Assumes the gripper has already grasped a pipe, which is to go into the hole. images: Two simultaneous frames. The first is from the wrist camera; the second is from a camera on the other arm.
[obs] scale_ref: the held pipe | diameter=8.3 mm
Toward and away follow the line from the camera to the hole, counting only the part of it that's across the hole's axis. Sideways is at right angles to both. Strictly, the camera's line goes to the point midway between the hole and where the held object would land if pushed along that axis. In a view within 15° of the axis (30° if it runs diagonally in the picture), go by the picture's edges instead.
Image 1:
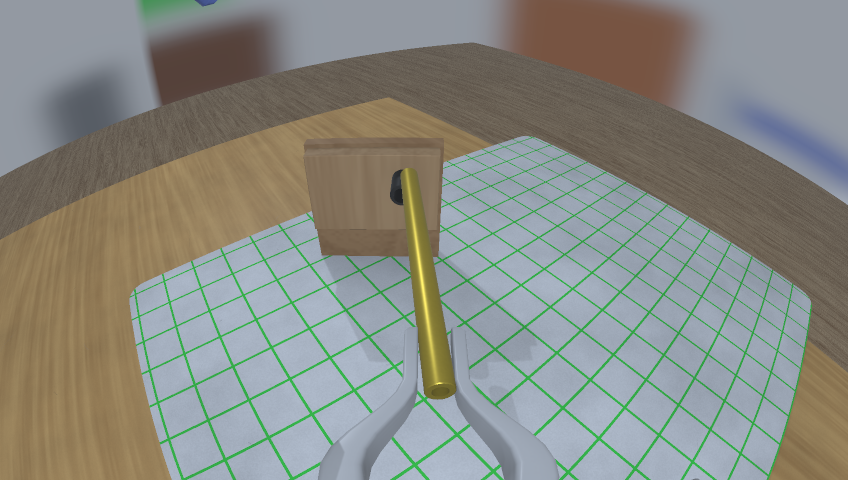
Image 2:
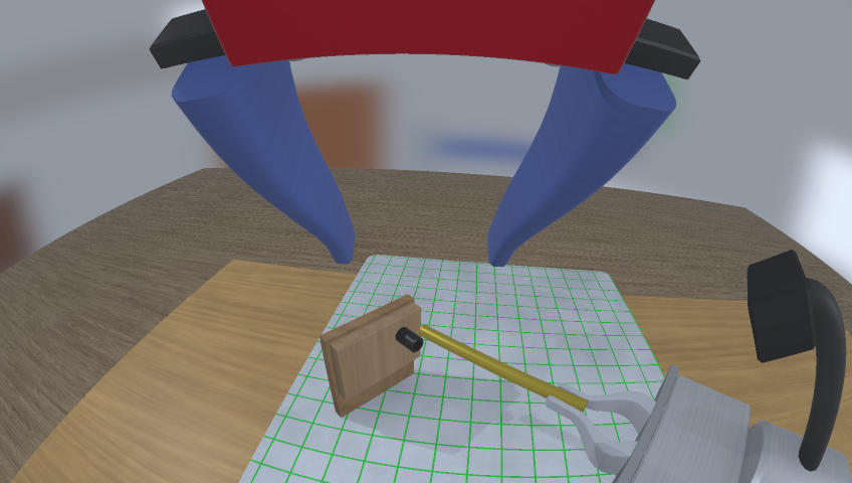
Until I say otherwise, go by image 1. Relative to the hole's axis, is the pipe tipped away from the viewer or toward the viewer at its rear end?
Toward
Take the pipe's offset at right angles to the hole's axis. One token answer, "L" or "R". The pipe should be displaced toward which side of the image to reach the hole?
L
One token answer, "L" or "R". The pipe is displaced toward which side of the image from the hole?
R
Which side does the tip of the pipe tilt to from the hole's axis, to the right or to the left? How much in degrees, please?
Left, 5°
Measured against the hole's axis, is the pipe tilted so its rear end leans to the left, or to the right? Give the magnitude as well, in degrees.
Right, 5°
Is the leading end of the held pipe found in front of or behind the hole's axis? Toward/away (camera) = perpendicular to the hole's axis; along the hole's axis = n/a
In front
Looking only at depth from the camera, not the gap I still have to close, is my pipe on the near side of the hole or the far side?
It's on the near side.
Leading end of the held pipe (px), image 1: [409, 175]
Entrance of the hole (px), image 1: [401, 195]
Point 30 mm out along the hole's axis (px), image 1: [398, 232]
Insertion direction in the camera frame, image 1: [0.00, -0.62, 0.79]
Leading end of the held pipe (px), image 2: [422, 330]
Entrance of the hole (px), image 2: [417, 345]
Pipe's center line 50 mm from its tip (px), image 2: [486, 362]
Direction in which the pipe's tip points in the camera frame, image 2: [-0.76, -0.26, 0.60]
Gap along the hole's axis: 1.0 mm
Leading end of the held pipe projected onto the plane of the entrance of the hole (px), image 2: [421, 329]
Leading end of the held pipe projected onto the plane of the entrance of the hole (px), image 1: [409, 174]
